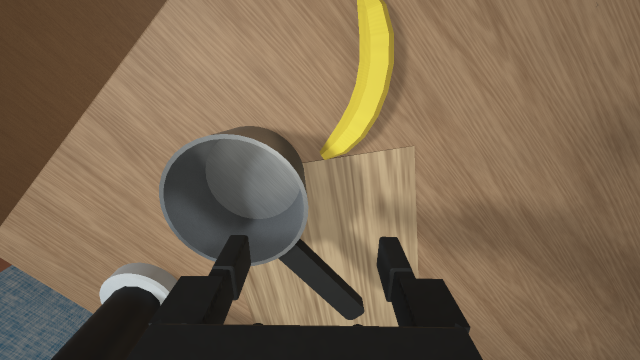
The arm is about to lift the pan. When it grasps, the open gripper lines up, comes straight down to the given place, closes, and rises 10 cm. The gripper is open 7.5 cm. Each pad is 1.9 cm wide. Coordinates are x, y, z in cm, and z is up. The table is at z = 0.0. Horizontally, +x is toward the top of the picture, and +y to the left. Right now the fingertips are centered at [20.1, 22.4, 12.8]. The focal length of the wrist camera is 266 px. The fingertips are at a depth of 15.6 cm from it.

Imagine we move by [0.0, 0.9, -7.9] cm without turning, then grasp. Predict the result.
It's held firmly, and lifts cleanly.

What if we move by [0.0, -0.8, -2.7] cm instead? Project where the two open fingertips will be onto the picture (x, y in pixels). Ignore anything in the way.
[271, 225] and [381, 226]

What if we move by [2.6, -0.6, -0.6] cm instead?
[257, 206] and [389, 207]

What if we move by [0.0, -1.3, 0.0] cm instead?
[272, 250] and [400, 252]

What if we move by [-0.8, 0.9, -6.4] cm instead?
[259, 209] and [350, 210]

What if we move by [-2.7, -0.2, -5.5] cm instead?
[272, 236] and [364, 237]

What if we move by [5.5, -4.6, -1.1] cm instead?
[329, 155] and [467, 157]

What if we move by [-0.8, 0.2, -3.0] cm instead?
[258, 232] and [365, 233]

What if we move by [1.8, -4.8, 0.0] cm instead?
[331, 225] and [465, 226]
